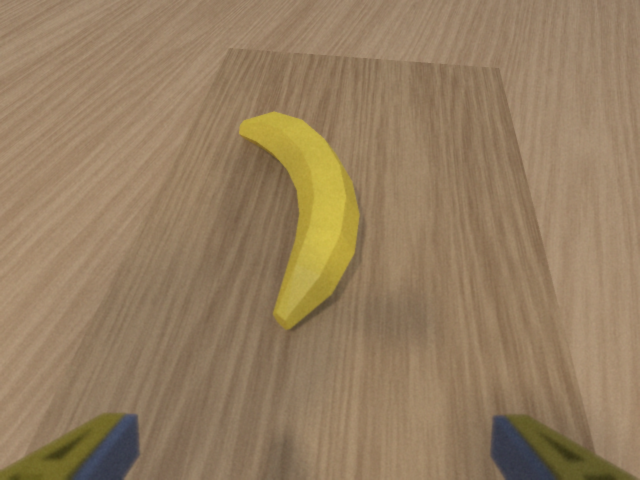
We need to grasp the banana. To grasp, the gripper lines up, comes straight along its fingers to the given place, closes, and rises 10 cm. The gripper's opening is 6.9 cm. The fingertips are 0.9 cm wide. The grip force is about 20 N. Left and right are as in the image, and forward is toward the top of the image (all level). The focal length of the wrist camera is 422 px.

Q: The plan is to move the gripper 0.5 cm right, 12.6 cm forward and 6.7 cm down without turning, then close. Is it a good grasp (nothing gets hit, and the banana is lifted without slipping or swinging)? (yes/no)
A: yes

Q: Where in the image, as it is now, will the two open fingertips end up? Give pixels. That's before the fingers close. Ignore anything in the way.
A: [258, 199] and [394, 200]

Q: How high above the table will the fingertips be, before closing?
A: 1.2 cm
